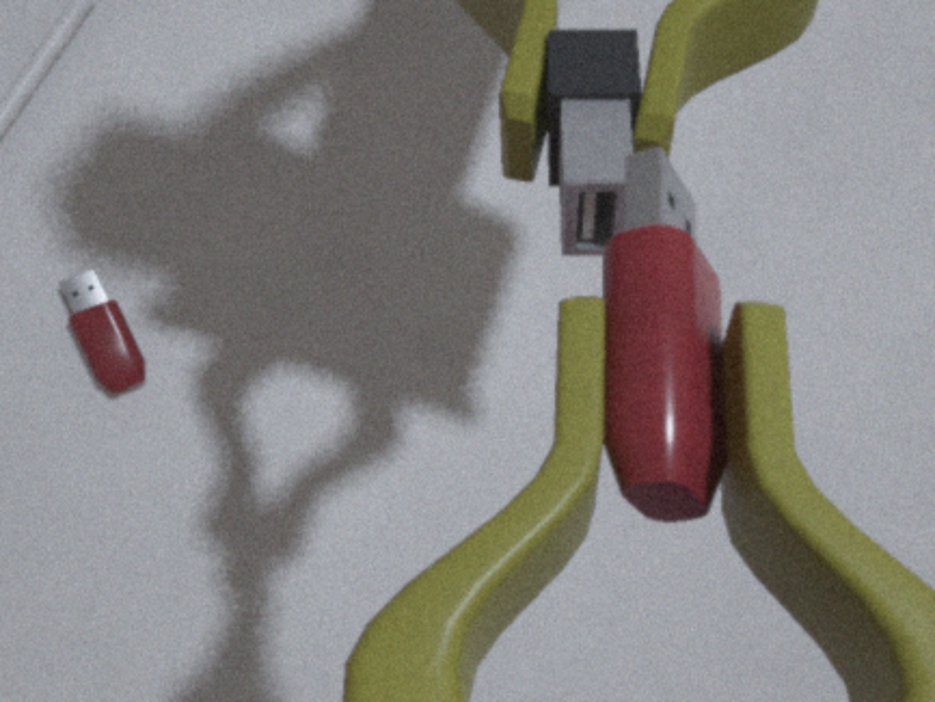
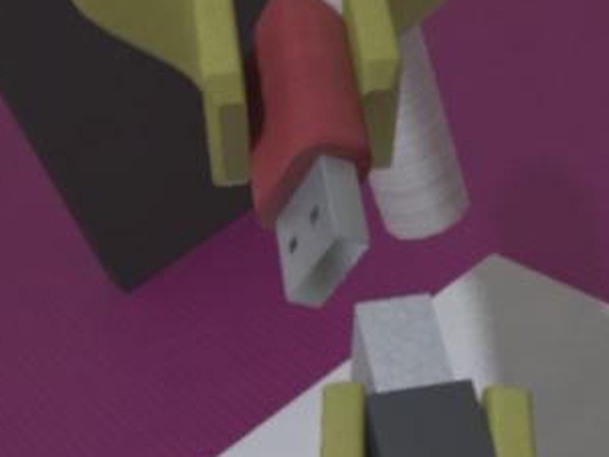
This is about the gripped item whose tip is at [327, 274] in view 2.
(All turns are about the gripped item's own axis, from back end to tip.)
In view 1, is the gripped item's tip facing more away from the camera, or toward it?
away
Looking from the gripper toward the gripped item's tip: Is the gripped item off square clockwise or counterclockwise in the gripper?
counterclockwise
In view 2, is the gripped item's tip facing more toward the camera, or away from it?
toward
